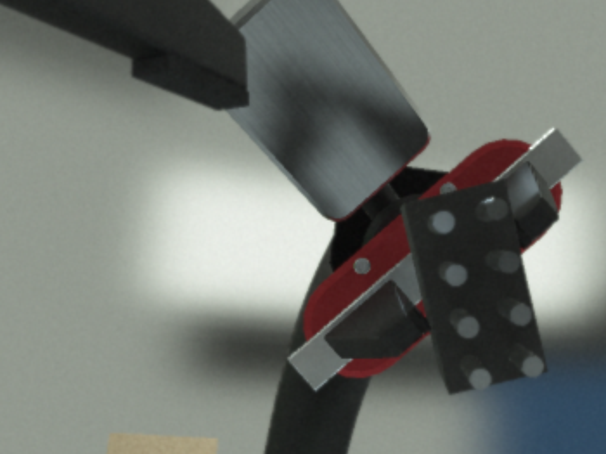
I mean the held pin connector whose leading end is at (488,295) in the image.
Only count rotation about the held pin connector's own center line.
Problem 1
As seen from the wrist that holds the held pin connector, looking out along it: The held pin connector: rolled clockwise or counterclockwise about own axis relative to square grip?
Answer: Counterclockwise
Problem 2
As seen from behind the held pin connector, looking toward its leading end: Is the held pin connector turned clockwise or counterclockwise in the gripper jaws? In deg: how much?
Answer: Counterclockwise, 27°
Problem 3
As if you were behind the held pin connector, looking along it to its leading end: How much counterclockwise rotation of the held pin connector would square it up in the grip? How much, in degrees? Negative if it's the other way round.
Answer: -27
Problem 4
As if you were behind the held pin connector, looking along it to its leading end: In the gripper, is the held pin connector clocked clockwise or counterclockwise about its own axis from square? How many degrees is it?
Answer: Counterclockwise, 27°
